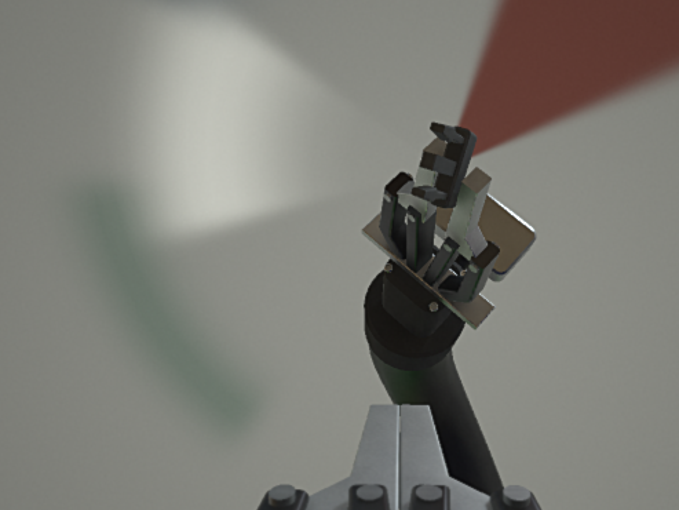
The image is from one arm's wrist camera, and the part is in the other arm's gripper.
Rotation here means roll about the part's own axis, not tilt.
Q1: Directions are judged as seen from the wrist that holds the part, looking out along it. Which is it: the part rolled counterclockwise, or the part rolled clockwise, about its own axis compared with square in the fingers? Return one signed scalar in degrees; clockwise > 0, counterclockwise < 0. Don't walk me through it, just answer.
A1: 20
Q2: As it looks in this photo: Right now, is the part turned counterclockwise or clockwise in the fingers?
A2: Counterclockwise
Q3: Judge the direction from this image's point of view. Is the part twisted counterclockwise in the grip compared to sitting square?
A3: Yes
